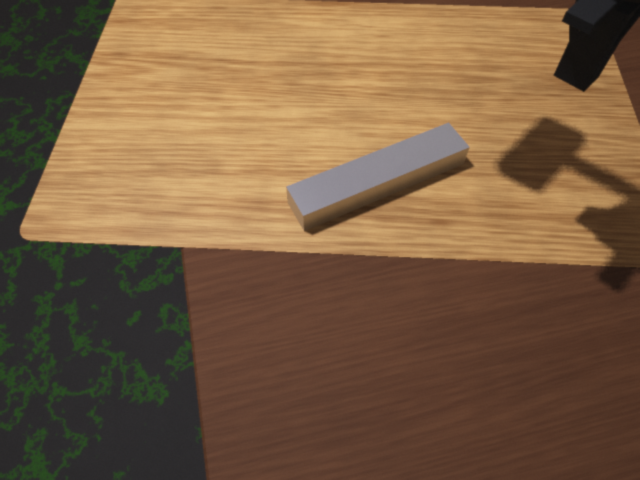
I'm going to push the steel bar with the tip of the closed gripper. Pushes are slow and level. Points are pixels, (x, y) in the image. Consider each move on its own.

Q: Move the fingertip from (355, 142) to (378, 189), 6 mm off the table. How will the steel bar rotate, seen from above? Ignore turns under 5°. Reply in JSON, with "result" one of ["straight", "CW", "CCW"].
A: {"result": "CCW"}

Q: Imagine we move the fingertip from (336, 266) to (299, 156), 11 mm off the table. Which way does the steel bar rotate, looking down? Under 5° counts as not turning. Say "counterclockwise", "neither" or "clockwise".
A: clockwise

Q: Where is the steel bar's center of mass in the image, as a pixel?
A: (378, 174)

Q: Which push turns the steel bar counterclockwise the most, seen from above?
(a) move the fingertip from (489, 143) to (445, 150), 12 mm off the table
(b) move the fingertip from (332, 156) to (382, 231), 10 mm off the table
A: (b)

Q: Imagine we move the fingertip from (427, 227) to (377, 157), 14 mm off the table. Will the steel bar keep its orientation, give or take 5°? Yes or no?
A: No

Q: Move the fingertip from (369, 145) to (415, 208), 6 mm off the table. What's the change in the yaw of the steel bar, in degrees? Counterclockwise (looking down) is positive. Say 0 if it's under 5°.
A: -43

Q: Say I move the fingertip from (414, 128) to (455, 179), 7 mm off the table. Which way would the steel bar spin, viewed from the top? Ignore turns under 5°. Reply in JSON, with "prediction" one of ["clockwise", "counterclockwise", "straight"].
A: {"prediction": "clockwise"}

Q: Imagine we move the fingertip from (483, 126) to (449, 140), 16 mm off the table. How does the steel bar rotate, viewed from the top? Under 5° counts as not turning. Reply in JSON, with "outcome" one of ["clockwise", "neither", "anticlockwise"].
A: {"outcome": "neither"}
